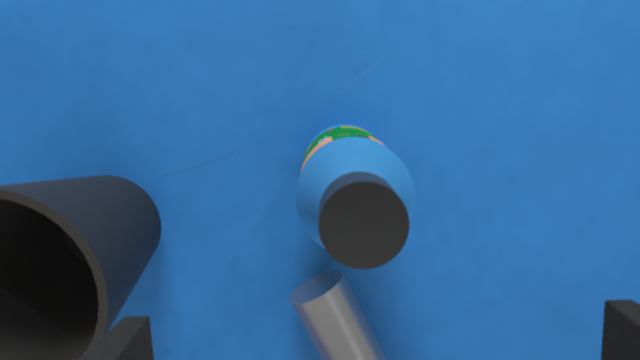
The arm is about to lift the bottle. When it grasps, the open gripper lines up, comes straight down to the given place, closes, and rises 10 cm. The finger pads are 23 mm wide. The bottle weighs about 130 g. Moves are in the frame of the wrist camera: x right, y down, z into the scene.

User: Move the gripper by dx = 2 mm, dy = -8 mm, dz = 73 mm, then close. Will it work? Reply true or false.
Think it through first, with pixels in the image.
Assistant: Open fingertips: [227, 267] and [492, 258]
Their height above the table: 104 mm
Way in: clear.
The fingers overlap it by 24 mm from their tips.
They meet a corner or a slope.
That's too steep for friction to hold.
Answer: false

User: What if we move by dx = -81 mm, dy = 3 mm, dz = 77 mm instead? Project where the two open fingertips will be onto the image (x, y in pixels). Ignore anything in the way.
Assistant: [5, 295] and [262, 286]

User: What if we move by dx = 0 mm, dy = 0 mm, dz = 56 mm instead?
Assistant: [211, 301] and [504, 291]

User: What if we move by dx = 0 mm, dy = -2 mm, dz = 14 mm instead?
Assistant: [173, 333] and [568, 320]

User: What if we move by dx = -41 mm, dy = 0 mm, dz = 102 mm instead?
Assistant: [137, 274] and [364, 266]

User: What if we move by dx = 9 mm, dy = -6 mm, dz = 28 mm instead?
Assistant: [221, 304] and [575, 292]

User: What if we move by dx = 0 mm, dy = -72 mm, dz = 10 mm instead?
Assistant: [168, 44] and [577, 28]

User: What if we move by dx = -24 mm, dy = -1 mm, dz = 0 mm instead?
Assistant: [42, 359] and [488, 344]
